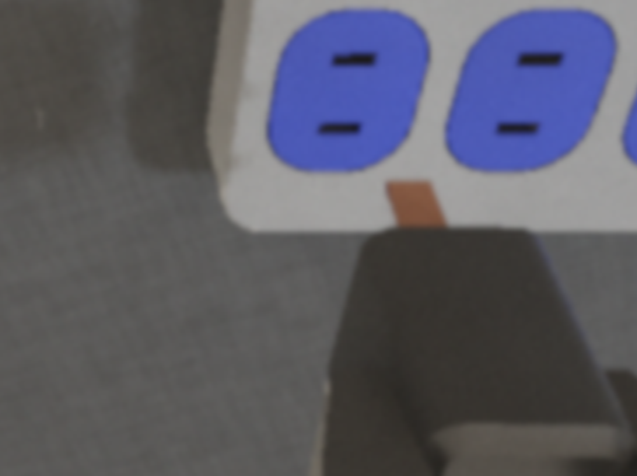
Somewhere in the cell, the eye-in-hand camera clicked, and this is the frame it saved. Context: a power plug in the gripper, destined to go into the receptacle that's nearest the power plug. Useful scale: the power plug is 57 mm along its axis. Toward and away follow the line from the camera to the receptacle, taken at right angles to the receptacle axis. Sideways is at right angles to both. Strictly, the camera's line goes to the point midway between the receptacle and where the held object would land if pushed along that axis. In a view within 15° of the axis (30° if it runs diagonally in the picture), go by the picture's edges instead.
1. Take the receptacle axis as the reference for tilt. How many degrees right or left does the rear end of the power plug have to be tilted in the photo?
2° right.
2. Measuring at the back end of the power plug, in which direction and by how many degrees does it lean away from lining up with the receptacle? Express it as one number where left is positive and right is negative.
+2°
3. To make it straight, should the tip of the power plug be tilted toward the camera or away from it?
The tip should be tilted 2° away from the camera.
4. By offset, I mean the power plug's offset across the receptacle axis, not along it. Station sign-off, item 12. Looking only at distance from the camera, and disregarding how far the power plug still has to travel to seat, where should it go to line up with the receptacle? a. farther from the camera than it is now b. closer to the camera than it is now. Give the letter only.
b
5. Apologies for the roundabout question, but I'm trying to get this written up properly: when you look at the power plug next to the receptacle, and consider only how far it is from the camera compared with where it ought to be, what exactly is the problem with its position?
It's too far from the camera
